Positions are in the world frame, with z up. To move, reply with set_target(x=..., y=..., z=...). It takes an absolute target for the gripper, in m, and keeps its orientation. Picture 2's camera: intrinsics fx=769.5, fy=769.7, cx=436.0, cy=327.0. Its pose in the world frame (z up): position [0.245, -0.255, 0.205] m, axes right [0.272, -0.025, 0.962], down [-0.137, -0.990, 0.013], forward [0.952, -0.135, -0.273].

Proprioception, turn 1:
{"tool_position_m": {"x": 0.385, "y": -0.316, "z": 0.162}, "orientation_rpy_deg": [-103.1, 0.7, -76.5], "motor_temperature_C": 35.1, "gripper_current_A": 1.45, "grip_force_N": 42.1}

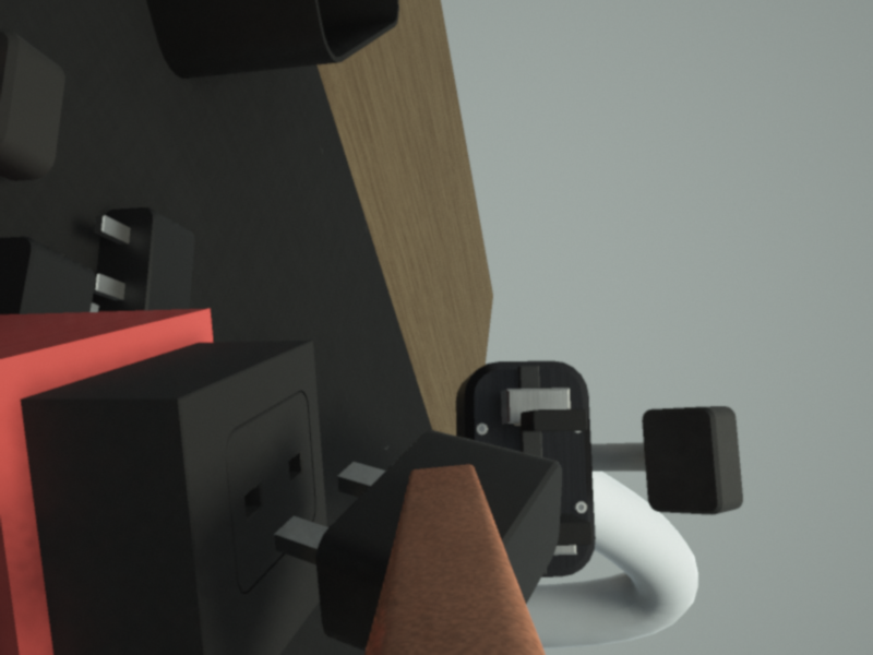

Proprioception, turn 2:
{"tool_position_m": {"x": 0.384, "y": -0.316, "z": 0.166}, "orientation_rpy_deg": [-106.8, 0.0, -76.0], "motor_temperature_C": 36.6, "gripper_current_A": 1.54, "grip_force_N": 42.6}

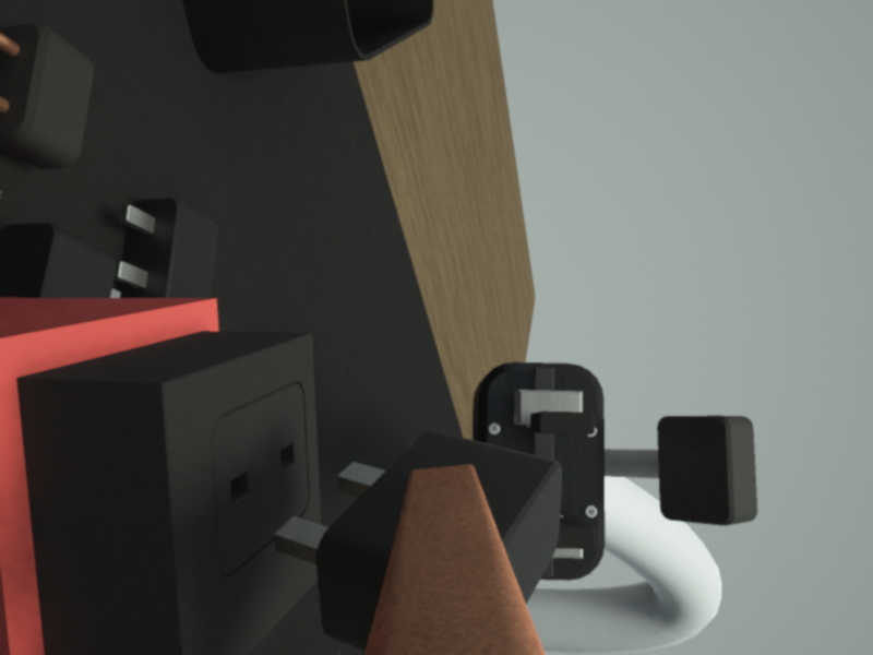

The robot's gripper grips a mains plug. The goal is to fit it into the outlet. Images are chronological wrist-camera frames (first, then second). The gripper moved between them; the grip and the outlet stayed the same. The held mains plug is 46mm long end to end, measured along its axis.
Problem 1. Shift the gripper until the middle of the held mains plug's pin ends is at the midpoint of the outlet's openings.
set_target(x=0.390, y=-0.312, z=0.151)
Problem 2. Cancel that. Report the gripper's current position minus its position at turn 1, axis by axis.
{"x": -0.001, "y": 0.000, "z": 0.004}
